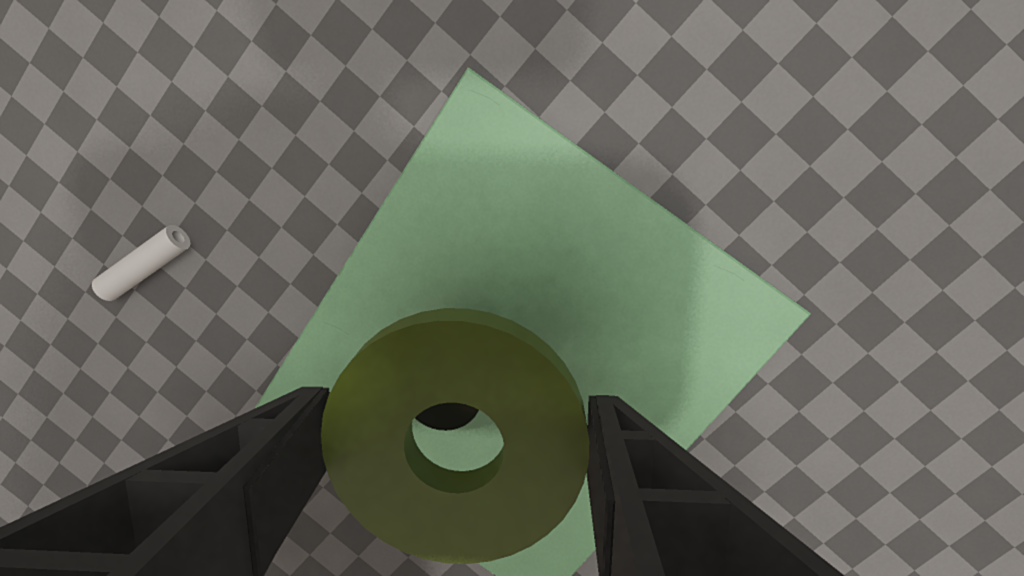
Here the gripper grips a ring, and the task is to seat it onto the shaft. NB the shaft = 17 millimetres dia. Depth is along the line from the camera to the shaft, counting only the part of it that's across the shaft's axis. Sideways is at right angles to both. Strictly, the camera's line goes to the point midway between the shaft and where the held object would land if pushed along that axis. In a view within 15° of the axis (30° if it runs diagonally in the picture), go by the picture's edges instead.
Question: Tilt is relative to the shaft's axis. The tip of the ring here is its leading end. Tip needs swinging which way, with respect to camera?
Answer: Toward the camera.
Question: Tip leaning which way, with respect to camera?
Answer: Away from the camera.
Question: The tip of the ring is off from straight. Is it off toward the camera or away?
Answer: away
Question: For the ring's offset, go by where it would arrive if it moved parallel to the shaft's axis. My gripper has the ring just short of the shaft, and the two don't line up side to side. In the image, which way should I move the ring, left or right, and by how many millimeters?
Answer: Left, 6 mm
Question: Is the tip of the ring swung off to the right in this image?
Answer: No.
